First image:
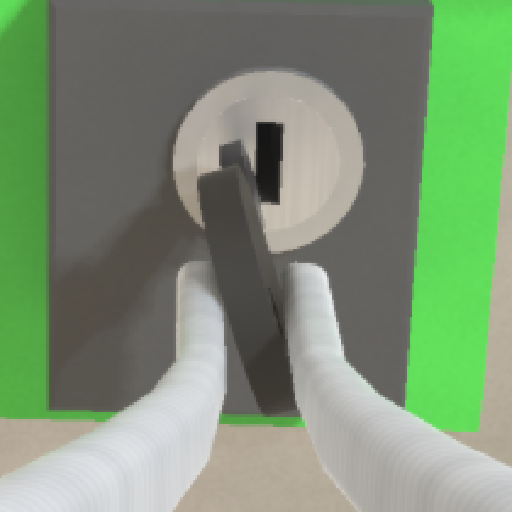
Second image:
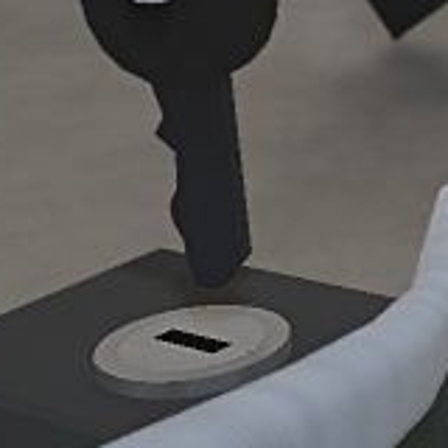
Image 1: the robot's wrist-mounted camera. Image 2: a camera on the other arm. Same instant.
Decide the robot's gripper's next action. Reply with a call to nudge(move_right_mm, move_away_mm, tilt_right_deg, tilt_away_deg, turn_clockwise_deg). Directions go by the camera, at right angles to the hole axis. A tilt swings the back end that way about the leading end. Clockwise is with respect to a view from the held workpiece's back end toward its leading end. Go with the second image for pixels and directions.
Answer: nudge(-2.6, -1.3, 0, 0, 18)

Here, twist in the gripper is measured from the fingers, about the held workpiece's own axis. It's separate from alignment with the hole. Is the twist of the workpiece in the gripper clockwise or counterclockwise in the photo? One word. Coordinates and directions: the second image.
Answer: counterclockwise

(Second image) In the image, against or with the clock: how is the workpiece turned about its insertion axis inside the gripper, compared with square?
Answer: against the clock

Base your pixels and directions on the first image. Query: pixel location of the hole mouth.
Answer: [268, 163]

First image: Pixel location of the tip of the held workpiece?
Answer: [241, 171]

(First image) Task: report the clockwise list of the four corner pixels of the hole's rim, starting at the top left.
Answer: [256, 121], [283, 122], [280, 204], [253, 203]

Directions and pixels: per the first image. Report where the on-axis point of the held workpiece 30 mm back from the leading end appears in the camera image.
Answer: [252, 291]

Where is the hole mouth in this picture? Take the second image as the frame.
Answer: [192, 341]

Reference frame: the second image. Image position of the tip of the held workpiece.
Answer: [213, 283]

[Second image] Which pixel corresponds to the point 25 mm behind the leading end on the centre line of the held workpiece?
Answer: [182, 32]

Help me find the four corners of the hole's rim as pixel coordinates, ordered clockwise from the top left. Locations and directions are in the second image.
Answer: [152, 338], [172, 329], [233, 344], [213, 354]

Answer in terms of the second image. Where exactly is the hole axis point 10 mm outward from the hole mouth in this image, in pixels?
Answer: [180, 243]

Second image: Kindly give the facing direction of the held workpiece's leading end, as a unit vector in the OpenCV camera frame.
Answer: [0.06, 0.96, 0.26]

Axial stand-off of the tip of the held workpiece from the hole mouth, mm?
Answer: 5.1 mm

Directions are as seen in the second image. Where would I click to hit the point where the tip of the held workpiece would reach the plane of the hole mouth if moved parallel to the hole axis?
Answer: [219, 332]

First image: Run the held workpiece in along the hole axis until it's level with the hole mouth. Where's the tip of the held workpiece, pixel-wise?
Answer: [239, 155]
